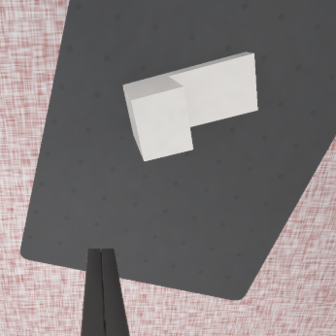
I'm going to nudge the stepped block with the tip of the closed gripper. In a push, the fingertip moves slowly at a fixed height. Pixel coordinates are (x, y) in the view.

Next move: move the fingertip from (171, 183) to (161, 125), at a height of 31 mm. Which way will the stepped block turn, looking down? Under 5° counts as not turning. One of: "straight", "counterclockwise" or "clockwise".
clockwise
